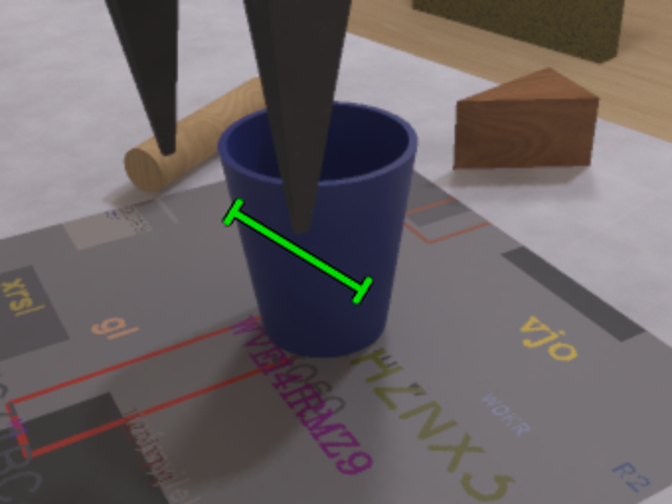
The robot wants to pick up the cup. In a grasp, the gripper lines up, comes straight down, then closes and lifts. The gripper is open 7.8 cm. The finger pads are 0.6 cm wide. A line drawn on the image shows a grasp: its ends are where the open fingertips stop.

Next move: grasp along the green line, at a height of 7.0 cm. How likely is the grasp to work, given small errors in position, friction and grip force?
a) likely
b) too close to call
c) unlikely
c
